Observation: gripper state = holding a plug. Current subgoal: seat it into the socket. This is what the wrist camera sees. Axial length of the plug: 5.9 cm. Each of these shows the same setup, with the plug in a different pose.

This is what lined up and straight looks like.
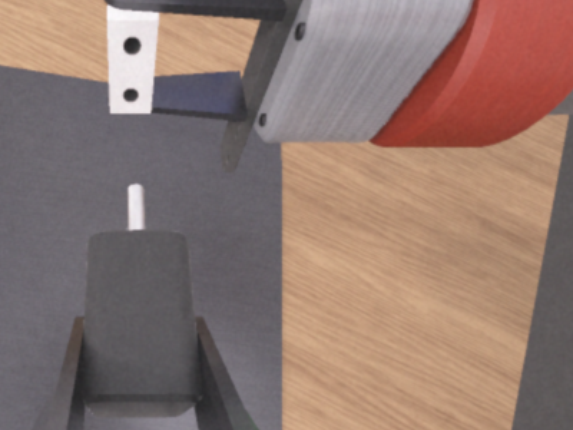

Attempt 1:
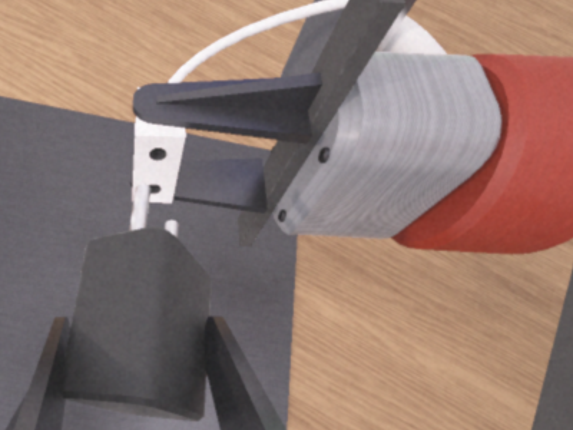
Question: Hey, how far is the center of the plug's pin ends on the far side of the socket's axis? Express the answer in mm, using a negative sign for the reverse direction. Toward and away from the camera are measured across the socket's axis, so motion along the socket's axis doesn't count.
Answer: -19.5
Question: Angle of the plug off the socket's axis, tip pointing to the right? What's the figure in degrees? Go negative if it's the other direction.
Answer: 5
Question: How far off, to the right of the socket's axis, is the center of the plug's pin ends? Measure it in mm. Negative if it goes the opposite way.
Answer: 1.2
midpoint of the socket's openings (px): (155, 172)

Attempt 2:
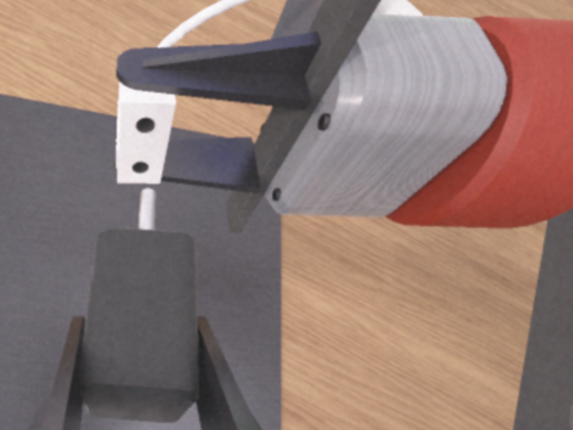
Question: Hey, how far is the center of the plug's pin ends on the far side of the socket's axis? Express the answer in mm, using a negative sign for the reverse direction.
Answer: -2.3
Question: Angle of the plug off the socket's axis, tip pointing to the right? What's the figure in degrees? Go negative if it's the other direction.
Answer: 4
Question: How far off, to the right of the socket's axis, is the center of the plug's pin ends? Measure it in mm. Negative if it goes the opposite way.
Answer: 0.4
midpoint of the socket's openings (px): (142, 147)

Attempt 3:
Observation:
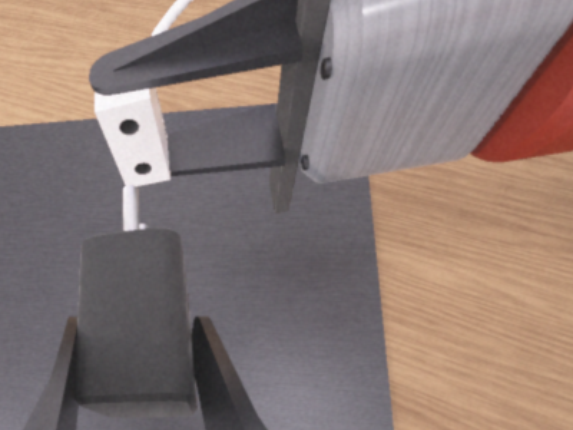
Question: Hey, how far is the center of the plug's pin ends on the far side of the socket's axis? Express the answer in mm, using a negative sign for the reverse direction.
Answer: -2.0
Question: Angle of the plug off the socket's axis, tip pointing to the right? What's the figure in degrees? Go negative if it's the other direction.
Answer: 0
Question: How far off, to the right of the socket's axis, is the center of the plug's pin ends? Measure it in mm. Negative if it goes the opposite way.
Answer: -0.4
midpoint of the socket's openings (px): (136, 149)

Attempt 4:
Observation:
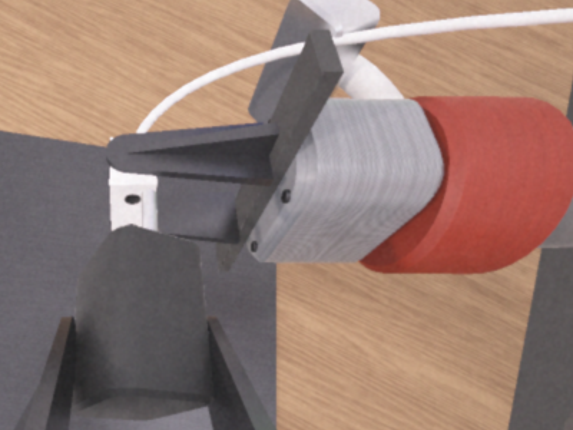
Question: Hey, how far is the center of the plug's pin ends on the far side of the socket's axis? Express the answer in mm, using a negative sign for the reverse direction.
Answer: -28.6
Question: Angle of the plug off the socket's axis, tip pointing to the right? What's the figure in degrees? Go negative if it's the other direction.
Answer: 1
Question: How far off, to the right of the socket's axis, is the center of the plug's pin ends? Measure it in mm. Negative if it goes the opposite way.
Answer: 0.8
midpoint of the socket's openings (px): (131, 214)

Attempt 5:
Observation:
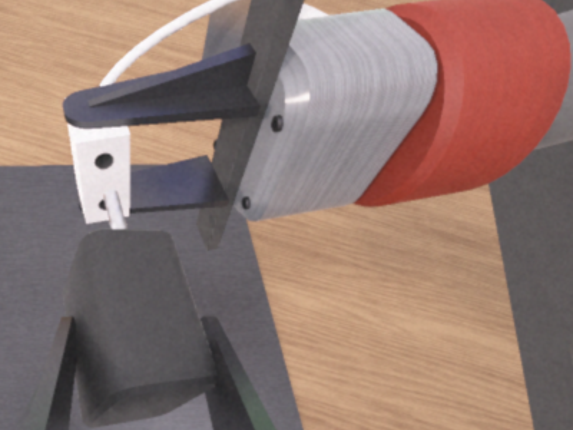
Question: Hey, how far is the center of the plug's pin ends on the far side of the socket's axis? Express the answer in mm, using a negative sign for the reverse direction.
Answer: -4.1
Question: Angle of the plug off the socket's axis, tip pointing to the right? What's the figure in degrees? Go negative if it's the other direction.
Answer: 1
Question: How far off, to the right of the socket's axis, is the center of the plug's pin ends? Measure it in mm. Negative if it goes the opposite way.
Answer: -3.9
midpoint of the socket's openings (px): (105, 184)

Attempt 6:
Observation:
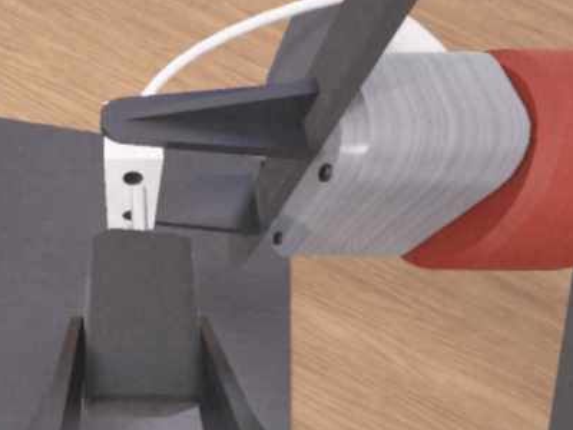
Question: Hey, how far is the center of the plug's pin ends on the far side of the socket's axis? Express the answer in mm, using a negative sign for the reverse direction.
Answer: -6.2
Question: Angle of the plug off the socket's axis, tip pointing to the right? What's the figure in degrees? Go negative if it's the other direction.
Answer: 0
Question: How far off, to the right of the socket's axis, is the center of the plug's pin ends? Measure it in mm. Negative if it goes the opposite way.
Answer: 0.3
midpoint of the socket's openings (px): (131, 198)
